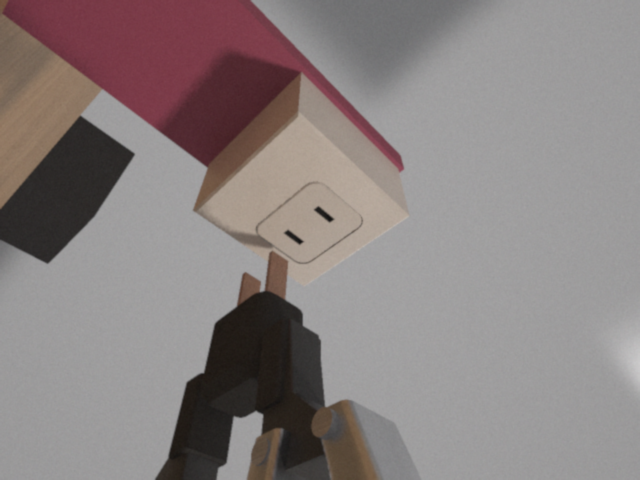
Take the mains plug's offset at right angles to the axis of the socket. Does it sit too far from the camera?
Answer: Yes.
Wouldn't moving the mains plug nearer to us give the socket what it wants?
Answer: Yes
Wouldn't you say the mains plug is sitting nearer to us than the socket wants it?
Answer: No
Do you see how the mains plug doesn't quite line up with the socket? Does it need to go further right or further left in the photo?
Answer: It needs to go further right.
